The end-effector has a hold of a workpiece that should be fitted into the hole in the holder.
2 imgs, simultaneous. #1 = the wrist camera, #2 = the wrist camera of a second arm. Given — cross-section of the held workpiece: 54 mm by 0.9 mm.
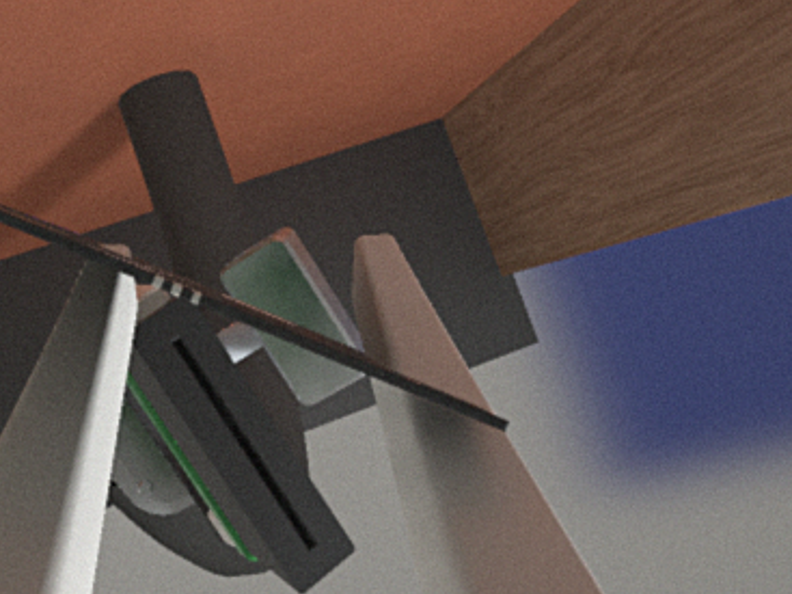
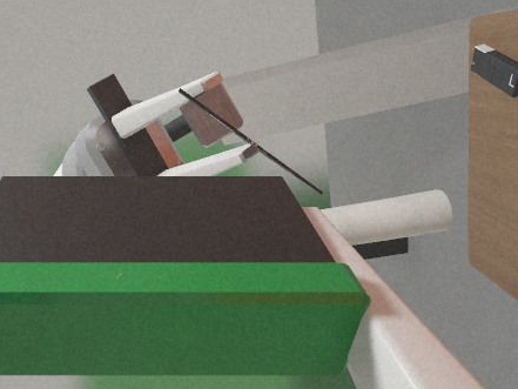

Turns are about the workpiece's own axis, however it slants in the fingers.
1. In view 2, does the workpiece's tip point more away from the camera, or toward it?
Toward

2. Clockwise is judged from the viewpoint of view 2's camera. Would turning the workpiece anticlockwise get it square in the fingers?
No

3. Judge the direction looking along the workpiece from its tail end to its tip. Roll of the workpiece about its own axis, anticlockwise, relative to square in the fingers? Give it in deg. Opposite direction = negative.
-25

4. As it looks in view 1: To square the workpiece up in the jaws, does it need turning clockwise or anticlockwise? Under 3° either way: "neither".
Anticlockwise
